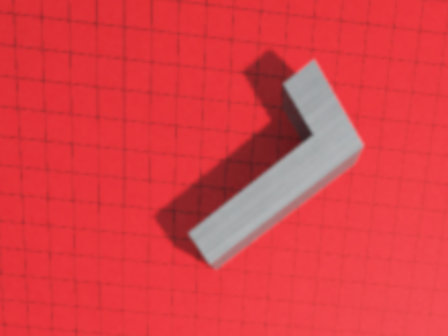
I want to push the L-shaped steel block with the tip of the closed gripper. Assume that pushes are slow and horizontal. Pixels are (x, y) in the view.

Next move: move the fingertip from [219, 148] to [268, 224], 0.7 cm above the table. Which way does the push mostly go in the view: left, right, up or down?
down

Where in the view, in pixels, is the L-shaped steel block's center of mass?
[282, 179]

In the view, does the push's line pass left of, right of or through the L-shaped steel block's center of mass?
Left of it

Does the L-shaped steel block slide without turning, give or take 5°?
No
